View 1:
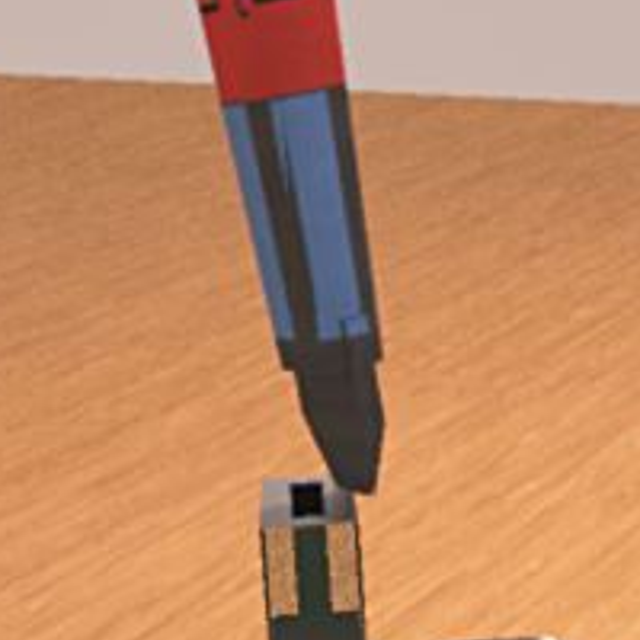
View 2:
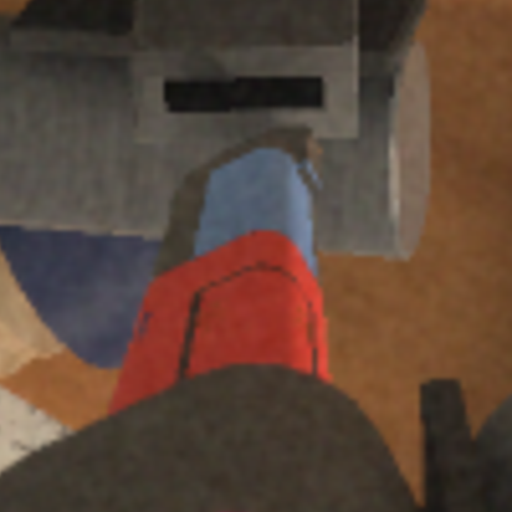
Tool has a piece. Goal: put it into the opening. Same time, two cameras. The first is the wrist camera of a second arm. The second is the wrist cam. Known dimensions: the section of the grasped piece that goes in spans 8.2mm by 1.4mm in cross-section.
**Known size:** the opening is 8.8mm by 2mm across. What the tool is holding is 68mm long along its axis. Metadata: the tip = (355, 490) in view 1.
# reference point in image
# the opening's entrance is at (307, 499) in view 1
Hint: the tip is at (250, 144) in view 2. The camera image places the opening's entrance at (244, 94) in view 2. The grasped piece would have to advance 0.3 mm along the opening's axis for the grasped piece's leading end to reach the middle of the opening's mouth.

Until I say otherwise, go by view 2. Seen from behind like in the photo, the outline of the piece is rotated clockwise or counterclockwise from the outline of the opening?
counterclockwise

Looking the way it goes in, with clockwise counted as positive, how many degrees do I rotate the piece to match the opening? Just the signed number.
+25

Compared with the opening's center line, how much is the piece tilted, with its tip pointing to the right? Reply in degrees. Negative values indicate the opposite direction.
1

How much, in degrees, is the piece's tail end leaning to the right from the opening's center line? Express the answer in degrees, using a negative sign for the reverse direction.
-1

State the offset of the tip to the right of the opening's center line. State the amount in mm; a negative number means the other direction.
0.5

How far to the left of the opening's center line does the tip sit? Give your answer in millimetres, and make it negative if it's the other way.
-0.5

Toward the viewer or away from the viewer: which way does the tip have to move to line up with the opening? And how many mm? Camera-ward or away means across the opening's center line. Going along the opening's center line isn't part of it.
Toward, 2.9 mm

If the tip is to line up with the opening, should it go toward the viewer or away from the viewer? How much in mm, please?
Toward, 2.9 mm

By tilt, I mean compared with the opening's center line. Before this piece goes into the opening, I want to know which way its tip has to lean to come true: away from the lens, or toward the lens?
Toward the lens

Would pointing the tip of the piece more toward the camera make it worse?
No
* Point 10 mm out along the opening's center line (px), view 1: (295, 332)
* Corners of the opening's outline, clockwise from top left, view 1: (289, 483), (322, 481), (326, 516), (291, 518)
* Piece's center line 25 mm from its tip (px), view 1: (279, 72)
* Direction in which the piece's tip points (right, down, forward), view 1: [0.18, 0.97, 0.16]
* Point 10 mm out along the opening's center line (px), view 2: (238, 173)
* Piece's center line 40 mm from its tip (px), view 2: (216, 441)
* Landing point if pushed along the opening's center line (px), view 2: (250, 142)
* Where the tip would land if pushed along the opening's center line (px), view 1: (356, 494)

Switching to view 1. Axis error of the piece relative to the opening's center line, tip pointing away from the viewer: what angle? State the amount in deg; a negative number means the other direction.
0

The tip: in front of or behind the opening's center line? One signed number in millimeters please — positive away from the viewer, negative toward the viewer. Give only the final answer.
0.3
